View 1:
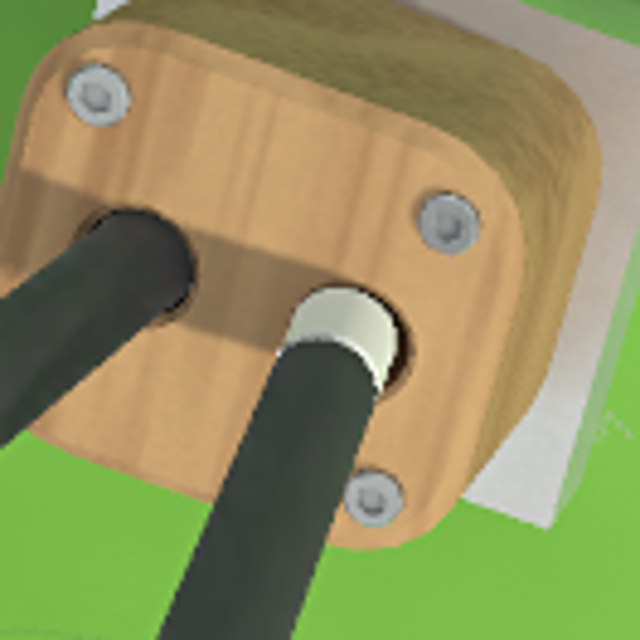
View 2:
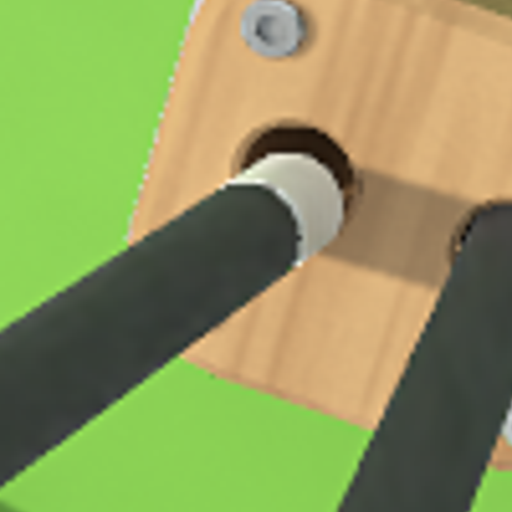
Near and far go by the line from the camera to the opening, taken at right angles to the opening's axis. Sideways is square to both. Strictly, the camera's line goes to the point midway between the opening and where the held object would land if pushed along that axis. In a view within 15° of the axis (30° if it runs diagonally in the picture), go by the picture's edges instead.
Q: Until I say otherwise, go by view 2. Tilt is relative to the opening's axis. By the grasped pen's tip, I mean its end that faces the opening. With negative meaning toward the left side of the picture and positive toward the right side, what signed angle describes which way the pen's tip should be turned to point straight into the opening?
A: -9°
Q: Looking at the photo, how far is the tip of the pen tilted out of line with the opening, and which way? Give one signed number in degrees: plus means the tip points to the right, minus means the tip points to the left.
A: 9°
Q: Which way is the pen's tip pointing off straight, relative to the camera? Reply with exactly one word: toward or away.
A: away
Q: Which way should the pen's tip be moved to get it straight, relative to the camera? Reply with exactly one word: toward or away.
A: toward
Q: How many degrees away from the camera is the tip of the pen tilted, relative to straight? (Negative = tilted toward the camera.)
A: 2°
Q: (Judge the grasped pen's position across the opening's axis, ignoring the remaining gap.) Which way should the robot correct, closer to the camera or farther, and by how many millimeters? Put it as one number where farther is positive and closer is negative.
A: -0.9 mm
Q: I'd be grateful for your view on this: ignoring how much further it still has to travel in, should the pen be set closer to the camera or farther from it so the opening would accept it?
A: closer
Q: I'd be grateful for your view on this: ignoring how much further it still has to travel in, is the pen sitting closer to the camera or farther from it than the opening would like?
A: farther
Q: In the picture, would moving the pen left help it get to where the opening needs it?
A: Yes
